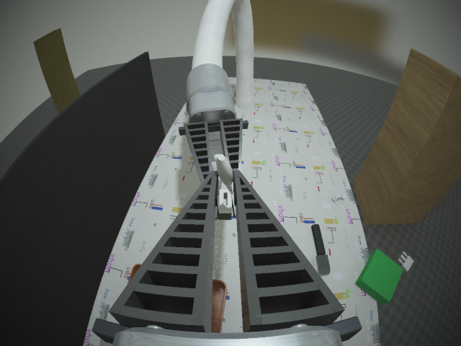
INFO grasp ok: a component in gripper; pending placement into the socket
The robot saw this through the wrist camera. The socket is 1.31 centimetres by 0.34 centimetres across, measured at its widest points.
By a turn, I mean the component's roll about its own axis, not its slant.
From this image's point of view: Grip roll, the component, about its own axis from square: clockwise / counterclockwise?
counterclockwise
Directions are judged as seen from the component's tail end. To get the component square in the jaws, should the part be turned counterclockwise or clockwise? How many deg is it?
24.1° clockwise
